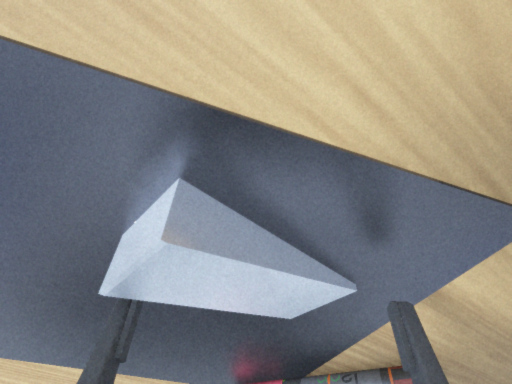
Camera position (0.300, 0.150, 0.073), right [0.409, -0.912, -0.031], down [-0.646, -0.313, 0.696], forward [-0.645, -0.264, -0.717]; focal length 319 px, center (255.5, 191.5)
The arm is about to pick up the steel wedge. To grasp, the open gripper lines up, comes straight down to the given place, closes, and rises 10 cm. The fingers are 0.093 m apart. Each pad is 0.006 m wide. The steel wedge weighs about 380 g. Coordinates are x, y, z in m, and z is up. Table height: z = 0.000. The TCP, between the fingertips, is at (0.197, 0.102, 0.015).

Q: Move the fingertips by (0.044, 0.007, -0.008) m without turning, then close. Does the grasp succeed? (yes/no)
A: no

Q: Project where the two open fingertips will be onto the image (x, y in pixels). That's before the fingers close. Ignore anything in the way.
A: (151, 208) and (461, 213)

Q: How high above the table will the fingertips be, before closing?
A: 0.008 m

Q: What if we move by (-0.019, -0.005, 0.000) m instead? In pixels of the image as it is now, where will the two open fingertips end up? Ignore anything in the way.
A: (147, 320) and (368, 325)

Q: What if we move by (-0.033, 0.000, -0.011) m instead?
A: (136, 306) and (333, 311)
